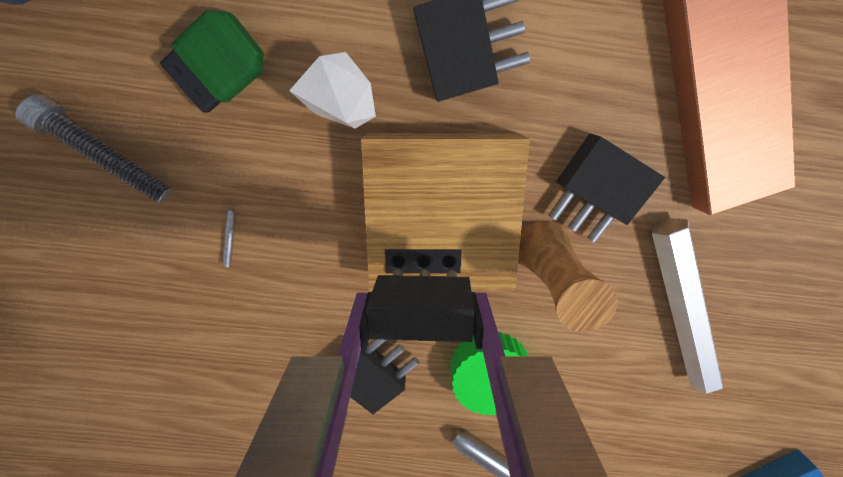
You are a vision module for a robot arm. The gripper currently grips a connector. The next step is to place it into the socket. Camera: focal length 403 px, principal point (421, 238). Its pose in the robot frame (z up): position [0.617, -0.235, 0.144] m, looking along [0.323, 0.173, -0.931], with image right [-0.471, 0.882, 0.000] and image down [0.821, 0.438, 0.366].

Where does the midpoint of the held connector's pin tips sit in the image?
(424, 274)
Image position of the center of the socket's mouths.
(423, 262)
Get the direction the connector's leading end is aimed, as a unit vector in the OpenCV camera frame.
[0.05, -0.33, 0.94]
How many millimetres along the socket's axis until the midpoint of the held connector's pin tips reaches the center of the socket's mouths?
11 mm
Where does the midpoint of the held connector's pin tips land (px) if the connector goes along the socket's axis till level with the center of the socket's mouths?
(424, 264)
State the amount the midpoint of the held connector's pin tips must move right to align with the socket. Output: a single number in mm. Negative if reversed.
-1
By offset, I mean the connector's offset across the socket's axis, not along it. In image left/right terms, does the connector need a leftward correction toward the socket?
Yes
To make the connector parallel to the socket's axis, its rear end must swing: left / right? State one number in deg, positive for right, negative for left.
+3
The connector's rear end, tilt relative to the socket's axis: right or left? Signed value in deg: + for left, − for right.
+3
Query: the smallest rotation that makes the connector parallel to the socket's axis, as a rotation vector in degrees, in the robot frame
[-3, 0, 0]
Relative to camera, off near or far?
Far
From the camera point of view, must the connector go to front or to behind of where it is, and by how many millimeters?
To front, 1 mm
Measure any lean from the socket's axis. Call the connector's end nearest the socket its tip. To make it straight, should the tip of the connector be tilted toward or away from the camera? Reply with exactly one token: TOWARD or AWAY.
TOWARD
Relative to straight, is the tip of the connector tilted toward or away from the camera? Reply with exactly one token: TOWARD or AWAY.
AWAY
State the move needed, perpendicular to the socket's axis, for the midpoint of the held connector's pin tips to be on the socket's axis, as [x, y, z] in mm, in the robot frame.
[-0.3, -1.0, 0.0]
